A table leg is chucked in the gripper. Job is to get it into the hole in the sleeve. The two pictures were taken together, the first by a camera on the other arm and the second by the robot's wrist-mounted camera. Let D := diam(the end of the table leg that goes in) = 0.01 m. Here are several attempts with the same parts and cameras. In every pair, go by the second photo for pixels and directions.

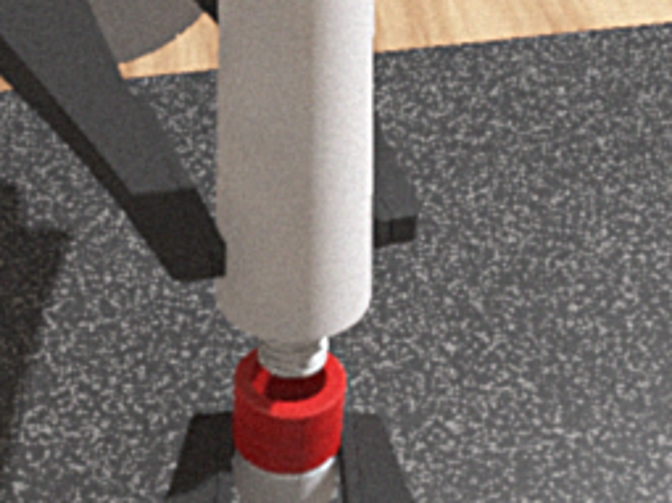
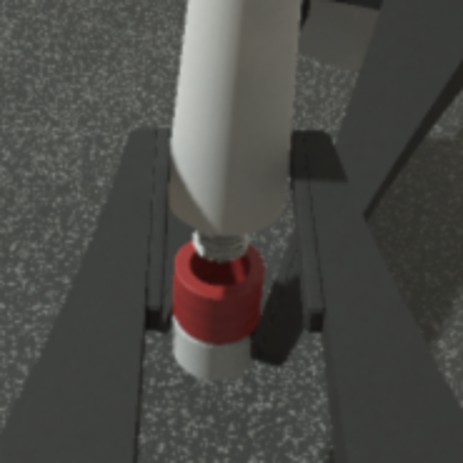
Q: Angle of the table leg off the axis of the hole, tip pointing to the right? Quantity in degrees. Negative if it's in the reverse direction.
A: -2

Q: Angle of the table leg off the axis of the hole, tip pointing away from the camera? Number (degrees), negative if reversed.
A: 0

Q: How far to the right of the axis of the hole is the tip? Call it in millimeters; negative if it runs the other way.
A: 0.0

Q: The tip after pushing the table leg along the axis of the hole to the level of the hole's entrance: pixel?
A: (219, 261)

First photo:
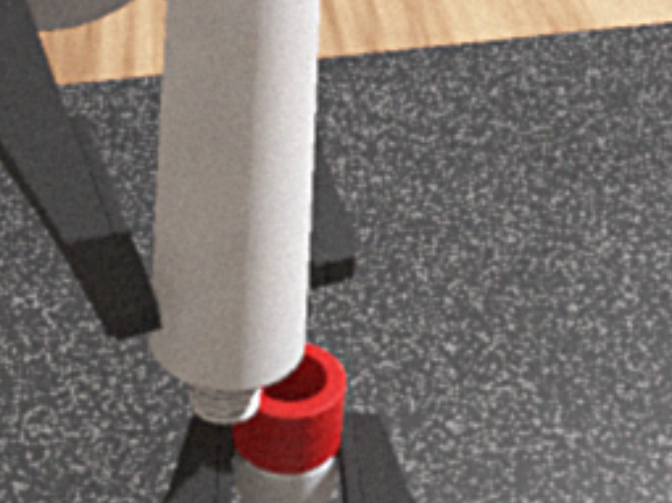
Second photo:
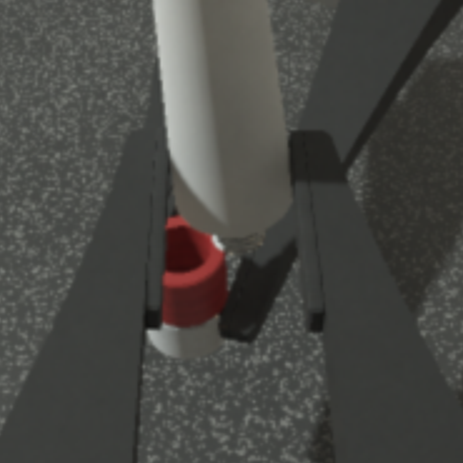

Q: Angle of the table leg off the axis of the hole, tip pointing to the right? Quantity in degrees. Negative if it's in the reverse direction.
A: 3

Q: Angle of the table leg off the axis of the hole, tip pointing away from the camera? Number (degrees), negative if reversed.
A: 0

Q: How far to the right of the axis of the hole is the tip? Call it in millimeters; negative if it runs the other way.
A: 11.0

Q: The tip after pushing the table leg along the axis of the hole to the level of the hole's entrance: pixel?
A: (239, 236)
